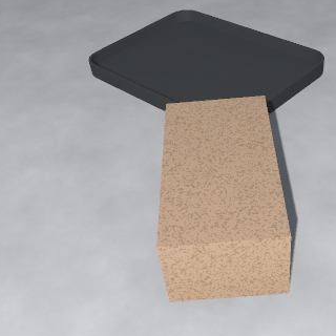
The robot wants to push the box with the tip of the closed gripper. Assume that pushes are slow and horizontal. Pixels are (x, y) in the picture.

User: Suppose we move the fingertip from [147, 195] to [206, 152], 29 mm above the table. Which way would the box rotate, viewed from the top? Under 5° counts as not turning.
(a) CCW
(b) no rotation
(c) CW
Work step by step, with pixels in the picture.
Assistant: In the picture, it goes mostly right.
The center of mass is at [221, 189].
The push's line passes above the center of mass.
Pushing right, above the center of mass, turns it clockwise.
Answer: c
